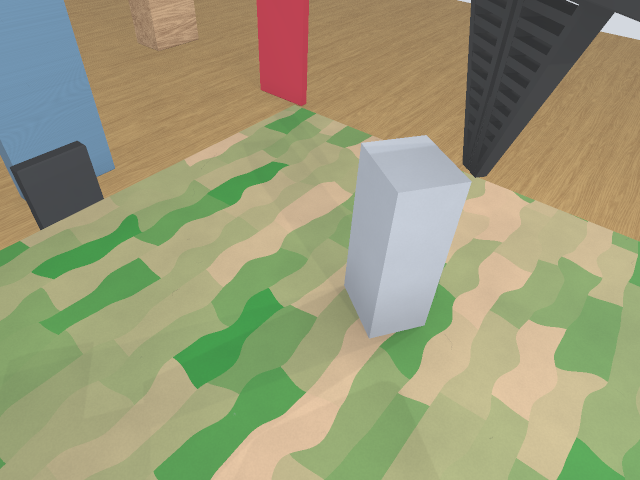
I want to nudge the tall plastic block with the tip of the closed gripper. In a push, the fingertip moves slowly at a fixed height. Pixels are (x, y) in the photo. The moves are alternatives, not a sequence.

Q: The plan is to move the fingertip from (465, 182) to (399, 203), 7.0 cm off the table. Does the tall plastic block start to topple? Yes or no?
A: Yes

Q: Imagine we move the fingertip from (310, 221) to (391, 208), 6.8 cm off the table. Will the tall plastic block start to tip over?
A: Yes
